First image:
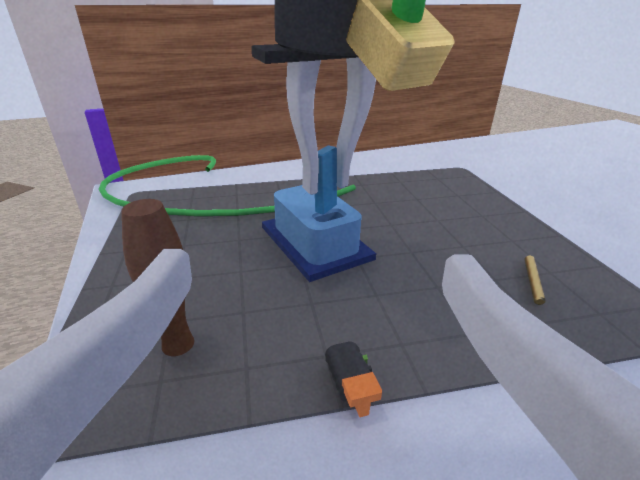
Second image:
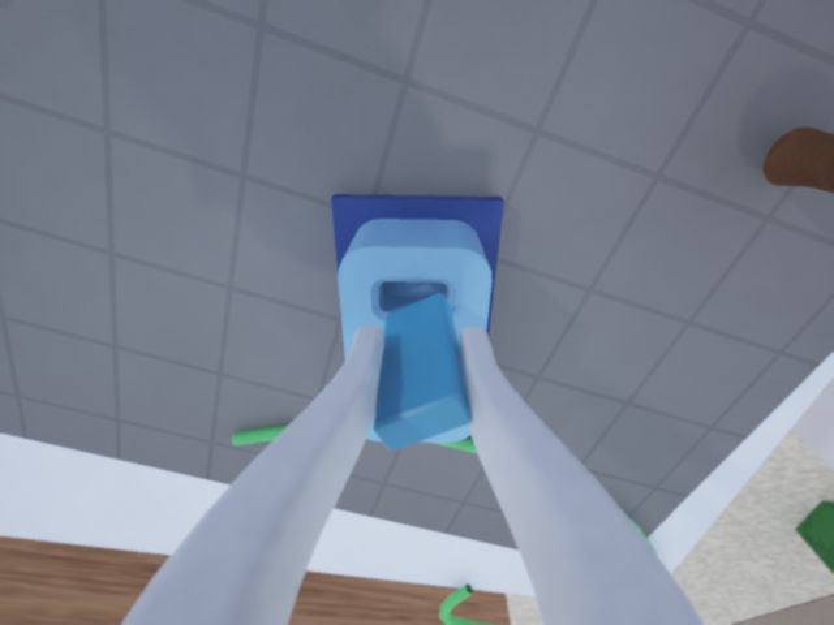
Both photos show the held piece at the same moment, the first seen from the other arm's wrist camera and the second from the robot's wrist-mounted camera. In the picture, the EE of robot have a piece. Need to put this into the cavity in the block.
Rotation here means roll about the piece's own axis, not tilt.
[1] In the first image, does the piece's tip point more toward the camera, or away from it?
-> Away

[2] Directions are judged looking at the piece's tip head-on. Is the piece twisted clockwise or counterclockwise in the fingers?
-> Clockwise
